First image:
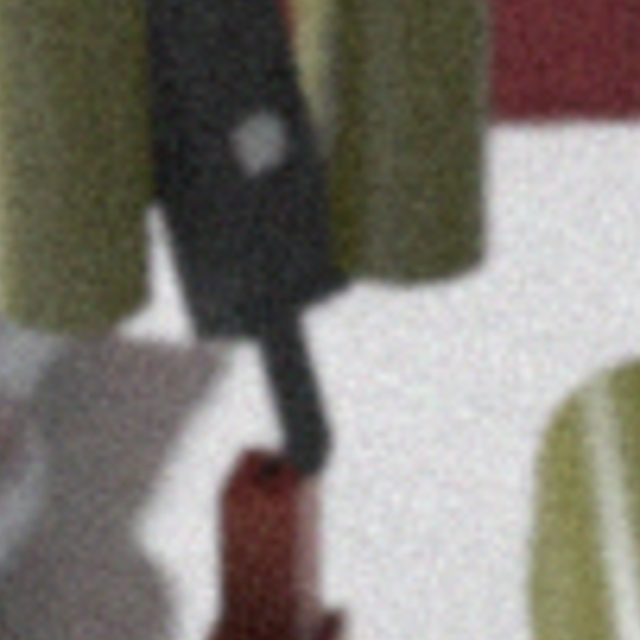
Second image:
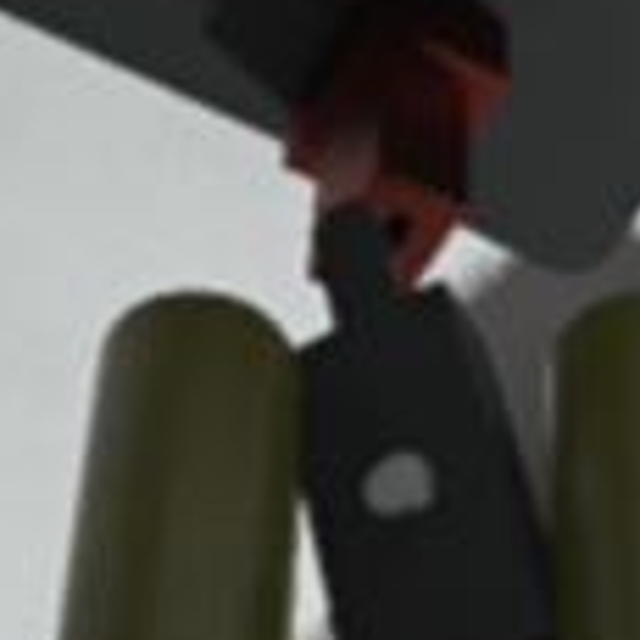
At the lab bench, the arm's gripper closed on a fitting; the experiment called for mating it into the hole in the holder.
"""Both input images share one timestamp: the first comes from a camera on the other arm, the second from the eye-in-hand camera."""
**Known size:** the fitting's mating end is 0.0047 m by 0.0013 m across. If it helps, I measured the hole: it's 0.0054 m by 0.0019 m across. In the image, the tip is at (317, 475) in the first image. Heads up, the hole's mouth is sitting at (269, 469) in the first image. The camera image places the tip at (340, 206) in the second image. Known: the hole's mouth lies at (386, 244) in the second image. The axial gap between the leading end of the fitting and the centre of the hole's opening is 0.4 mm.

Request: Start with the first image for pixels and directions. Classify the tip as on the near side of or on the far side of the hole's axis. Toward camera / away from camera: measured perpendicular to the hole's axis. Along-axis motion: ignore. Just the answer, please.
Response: near side
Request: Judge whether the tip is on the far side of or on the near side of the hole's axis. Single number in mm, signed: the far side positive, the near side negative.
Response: -2.1
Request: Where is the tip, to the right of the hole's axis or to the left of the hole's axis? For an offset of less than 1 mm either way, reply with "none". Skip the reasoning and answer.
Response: right
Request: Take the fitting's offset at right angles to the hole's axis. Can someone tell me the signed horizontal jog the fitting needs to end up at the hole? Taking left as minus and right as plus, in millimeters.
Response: -3.8 mm
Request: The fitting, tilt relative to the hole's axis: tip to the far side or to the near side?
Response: near side
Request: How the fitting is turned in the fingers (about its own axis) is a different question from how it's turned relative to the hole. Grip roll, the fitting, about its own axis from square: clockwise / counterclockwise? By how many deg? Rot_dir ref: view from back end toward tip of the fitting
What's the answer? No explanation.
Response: counterclockwise, 24°
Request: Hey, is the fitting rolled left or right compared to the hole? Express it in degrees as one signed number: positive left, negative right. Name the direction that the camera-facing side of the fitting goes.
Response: 37
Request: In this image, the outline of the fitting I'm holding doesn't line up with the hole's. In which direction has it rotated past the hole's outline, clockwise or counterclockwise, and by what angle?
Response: Clockwise, 37°.
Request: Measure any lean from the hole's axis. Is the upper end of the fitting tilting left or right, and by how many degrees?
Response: Left, 14 degrees
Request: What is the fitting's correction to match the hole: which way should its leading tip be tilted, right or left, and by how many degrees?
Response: Left, 14 degrees
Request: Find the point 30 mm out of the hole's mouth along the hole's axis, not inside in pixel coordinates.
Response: (268, 111)
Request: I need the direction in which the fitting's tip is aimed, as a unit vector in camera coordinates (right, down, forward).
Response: [0.26, 0.90, 0.34]
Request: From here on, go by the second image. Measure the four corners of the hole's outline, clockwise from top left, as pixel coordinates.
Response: (393, 208), (418, 220), (380, 279), (354, 267)
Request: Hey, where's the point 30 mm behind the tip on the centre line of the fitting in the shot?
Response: (431, 545)
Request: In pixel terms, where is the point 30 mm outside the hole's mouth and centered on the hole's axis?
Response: (369, 542)
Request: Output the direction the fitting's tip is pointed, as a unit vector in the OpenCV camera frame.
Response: [-0.20, -0.71, 0.67]
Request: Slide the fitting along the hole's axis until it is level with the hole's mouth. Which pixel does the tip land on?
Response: (340, 203)
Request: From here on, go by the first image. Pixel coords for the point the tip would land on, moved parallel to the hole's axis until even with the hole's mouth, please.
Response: (317, 480)
